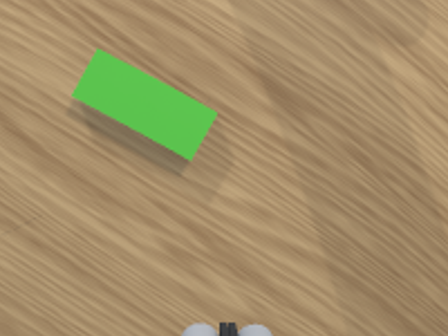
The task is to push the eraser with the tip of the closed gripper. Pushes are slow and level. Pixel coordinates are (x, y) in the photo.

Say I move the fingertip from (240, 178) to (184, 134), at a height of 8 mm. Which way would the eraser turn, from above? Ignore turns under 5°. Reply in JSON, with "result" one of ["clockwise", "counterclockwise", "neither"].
{"result": "neither"}
